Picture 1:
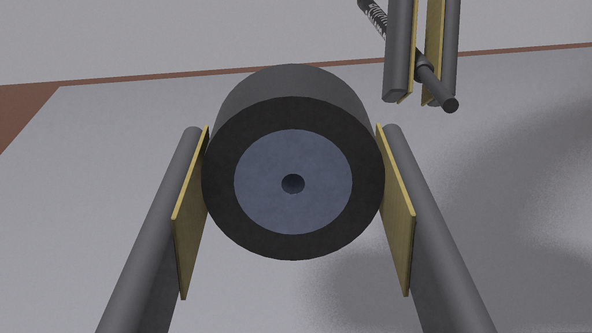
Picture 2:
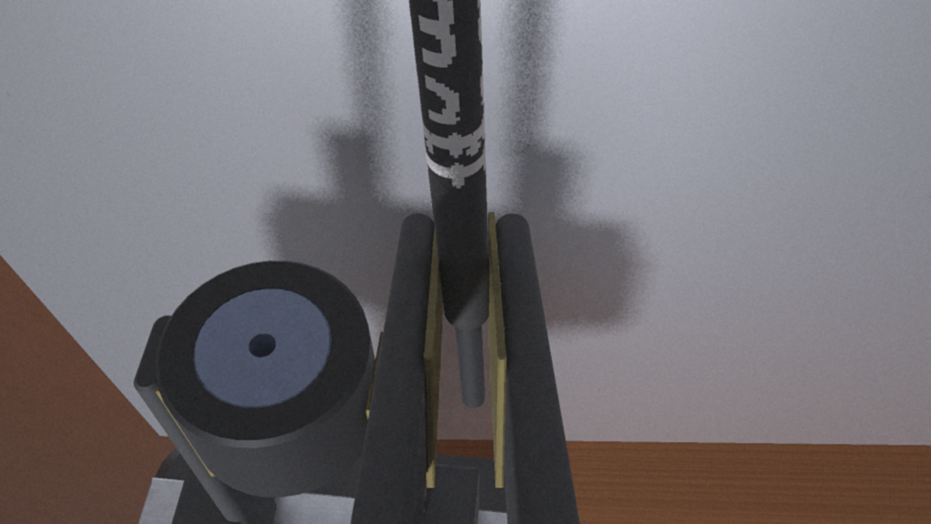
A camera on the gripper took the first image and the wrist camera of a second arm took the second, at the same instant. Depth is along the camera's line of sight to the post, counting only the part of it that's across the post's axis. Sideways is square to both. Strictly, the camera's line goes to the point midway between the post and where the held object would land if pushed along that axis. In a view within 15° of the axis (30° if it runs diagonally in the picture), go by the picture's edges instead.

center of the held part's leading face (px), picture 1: [292, 138]
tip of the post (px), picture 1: [450, 105]
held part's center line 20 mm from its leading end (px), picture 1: [293, 181]
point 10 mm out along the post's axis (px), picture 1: [465, 123]
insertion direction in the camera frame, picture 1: [-0.04, -0.44, 0.90]
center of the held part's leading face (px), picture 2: [262, 345]
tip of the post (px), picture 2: [473, 397]
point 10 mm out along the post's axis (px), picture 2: [475, 425]
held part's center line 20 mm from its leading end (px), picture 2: [285, 402]
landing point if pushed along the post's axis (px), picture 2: [261, 343]
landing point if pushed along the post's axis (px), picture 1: [292, 137]
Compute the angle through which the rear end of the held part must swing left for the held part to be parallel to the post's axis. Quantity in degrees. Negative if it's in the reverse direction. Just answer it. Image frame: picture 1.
-1
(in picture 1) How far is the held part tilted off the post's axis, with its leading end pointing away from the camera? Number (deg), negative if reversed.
1
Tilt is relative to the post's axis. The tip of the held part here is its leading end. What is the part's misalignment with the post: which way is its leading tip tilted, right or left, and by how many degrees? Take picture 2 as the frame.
Right, 2 degrees
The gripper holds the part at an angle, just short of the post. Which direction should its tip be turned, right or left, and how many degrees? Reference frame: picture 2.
Left, 2 degrees
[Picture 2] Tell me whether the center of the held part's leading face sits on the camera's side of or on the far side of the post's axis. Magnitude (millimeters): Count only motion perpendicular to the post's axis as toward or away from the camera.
far side, 19.2 mm
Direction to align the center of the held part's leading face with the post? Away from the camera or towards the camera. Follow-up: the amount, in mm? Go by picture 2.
towards, 19.2 mm
